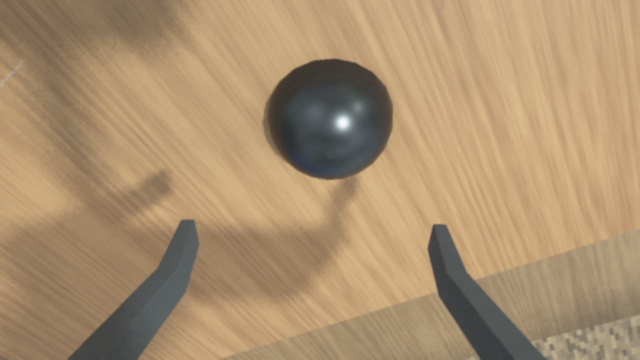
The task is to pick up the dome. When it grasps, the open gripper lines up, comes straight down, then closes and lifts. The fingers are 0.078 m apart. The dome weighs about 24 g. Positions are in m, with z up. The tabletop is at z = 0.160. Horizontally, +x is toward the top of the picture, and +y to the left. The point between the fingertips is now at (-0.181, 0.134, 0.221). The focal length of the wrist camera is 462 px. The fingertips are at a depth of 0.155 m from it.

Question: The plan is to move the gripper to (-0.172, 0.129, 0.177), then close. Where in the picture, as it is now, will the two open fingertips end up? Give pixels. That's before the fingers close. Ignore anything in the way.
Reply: (230, 139) and (426, 143)

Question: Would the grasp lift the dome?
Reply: No.

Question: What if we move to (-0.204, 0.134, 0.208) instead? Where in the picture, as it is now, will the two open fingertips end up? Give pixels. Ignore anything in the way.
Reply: (214, 250) and (414, 254)

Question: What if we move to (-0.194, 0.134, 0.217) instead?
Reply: (205, 251) and (422, 254)

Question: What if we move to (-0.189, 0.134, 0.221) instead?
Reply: (201, 250) and (426, 254)

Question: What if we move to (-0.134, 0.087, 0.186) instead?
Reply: (340, 58) and (574, 63)

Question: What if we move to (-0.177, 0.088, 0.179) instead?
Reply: (333, 151) and (526, 155)

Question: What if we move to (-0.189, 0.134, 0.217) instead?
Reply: (203, 241) and (424, 245)

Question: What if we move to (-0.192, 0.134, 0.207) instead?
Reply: (210, 226) and (418, 230)

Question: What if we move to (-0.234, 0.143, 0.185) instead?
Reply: (213, 258) and (380, 261)
